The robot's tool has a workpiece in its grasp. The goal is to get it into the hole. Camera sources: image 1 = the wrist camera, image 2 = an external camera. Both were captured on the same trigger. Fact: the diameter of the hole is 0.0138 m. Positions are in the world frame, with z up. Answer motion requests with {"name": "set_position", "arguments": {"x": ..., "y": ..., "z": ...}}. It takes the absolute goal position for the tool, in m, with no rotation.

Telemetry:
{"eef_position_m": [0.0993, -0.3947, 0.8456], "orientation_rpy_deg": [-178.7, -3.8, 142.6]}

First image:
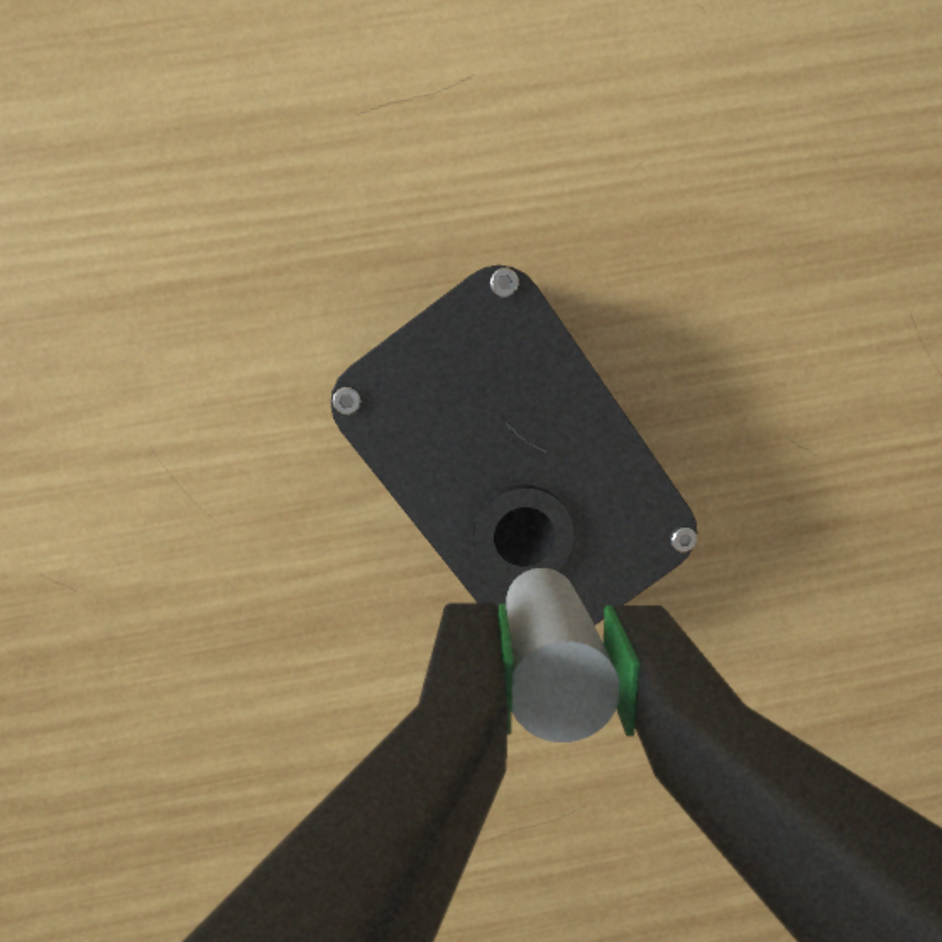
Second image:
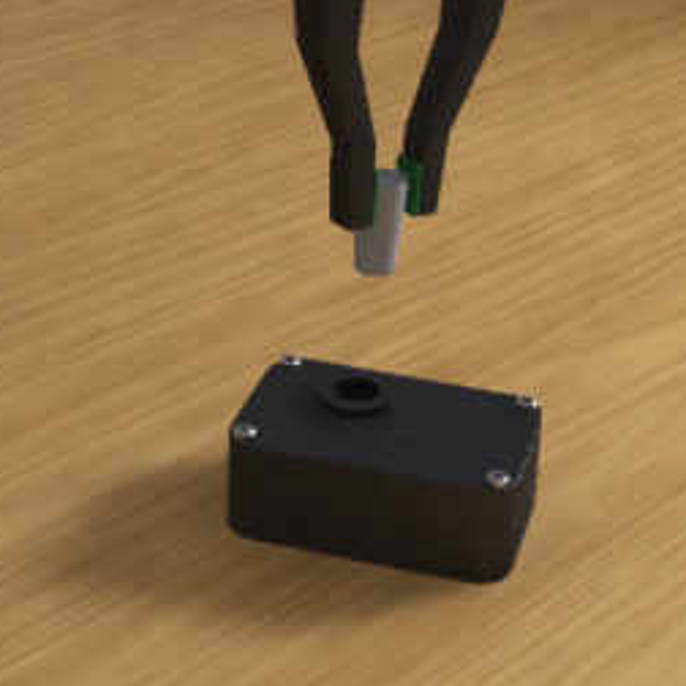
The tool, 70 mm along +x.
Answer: {"name": "set_position", "arguments": {"x": 0.1693, "y": -0.3947, "z": 0.8456}}
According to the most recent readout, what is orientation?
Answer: [-178.7, -3.8, 142.6]
